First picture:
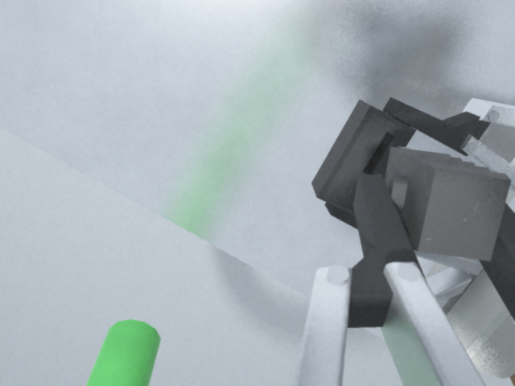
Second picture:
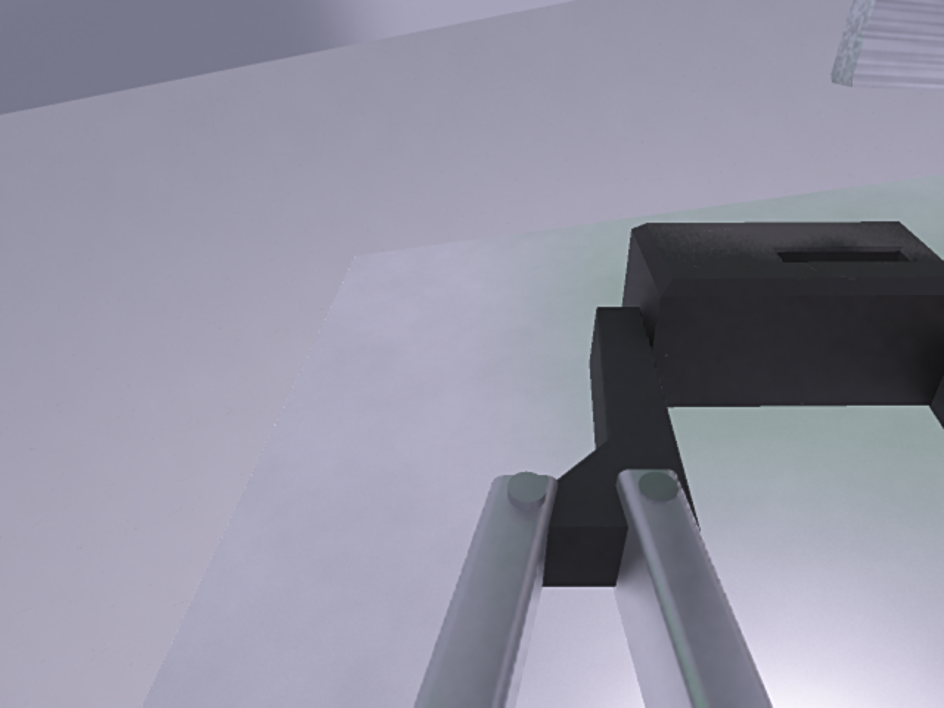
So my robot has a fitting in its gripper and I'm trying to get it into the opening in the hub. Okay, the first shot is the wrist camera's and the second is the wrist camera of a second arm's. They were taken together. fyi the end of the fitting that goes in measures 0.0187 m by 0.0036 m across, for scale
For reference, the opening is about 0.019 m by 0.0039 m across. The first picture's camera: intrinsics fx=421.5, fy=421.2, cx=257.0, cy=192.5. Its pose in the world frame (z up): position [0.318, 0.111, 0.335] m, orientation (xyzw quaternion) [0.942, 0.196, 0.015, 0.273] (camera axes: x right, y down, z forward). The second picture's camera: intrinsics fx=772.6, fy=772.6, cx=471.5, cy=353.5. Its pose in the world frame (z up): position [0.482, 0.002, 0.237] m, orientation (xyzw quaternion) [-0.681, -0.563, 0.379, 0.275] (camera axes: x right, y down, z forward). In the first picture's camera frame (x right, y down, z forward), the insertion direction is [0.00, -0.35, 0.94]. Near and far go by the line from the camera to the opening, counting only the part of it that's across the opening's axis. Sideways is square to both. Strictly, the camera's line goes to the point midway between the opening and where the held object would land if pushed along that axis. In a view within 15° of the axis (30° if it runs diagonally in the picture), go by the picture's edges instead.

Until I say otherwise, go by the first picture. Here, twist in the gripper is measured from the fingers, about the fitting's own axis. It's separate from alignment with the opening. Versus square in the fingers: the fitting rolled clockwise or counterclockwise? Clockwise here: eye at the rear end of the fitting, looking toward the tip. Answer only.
Clockwise
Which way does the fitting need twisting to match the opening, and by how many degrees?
Clockwise, 20°
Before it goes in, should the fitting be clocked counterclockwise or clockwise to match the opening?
clockwise
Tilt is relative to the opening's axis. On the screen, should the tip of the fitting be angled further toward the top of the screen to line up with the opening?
Yes
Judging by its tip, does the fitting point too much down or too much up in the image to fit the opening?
down
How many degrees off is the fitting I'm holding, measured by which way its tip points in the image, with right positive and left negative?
4°
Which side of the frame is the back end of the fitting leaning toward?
Left
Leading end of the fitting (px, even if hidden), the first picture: (396, 172)
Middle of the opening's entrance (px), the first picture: (379, 154)
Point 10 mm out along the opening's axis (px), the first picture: (385, 161)
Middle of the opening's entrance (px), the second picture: (844, 254)
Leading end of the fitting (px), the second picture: (893, 87)
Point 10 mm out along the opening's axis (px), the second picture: (863, 190)
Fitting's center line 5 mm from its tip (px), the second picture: (906, 46)
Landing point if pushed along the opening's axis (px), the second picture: (843, 254)
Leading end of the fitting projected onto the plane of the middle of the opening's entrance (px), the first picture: (378, 154)
